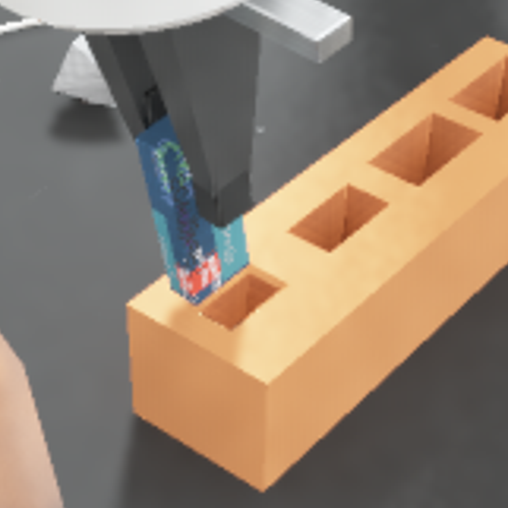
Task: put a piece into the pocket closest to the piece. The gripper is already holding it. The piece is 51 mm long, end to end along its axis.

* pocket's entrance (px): [240, 295]
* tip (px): [210, 276]
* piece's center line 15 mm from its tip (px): [202, 235]
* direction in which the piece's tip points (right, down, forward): [0.12, 0.60, 0.79]
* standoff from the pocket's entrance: 5.5 mm
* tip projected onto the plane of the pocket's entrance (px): [210, 292]
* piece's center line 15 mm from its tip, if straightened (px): [210, 231]
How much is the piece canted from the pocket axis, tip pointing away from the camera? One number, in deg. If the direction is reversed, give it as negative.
6
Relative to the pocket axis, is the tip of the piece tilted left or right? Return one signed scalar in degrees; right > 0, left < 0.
8
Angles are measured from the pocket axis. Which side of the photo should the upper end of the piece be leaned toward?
The right.
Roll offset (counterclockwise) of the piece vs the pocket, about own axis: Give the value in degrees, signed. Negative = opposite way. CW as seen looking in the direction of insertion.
-7
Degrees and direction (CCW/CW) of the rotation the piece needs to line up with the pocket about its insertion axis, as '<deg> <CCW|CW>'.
7 CCW
